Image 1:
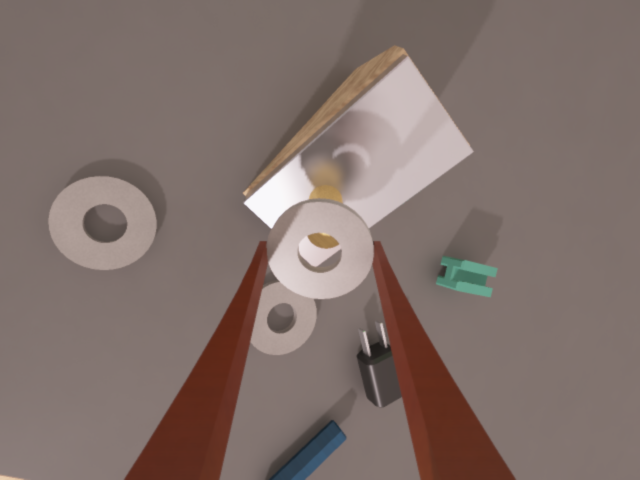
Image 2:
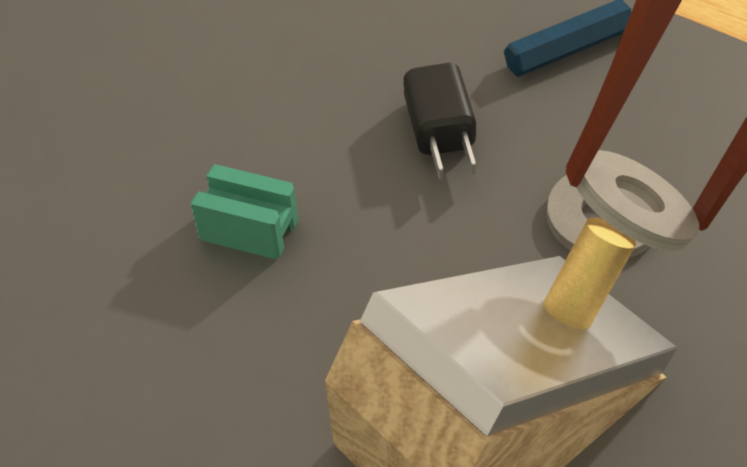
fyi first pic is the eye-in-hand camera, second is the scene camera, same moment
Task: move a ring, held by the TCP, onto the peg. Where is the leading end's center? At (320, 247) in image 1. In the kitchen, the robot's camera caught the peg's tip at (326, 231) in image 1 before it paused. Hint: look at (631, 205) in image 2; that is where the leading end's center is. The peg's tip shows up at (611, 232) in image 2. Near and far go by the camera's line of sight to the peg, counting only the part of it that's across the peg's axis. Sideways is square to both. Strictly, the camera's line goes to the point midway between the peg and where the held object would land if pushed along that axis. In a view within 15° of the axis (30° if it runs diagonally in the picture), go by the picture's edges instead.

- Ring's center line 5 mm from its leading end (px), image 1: (319, 253)
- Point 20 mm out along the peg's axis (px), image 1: (327, 257)
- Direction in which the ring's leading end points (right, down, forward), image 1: [0.06, -0.41, 0.91]
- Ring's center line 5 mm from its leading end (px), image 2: (640, 193)
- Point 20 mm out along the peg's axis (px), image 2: (640, 180)
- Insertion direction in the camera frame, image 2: [-0.37, 0.82, 0.43]
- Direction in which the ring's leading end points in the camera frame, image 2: [-0.44, 0.74, 0.51]
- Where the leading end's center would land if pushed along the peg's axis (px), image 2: (617, 232)
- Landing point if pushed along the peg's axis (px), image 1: (320, 235)
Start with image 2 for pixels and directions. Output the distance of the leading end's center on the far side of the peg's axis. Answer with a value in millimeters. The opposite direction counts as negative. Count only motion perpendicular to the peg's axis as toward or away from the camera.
2.8
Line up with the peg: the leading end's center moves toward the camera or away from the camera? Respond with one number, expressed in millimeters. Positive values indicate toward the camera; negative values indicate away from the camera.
2.8
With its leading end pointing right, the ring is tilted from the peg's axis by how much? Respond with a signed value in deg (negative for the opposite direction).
-6
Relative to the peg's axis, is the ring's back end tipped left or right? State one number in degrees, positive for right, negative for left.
6
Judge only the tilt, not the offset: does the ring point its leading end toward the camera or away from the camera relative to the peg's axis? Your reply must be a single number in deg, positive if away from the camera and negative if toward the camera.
4
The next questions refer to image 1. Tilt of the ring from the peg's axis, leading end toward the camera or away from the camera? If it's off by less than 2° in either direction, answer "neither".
Away
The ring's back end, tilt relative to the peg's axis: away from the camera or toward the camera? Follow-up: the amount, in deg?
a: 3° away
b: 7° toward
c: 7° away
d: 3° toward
b
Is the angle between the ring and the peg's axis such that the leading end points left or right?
Right
